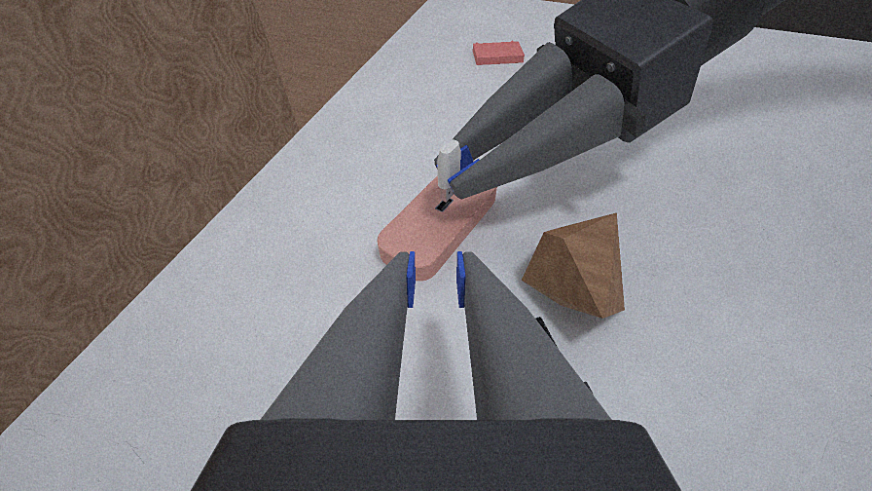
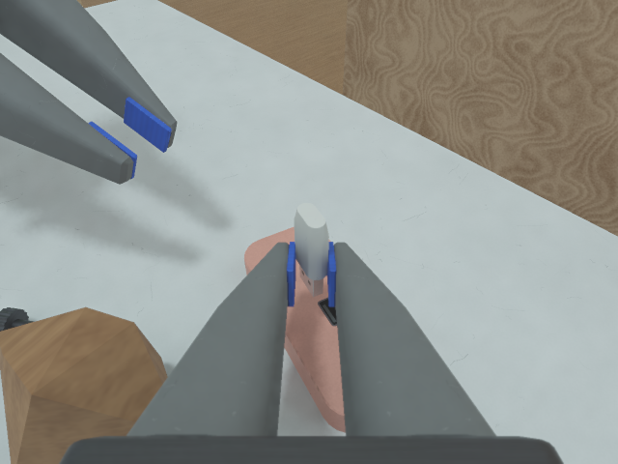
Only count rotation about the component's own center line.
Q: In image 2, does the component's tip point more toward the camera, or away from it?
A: away
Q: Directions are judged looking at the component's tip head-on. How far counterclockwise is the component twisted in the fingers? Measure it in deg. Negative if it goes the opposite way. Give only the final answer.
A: -27
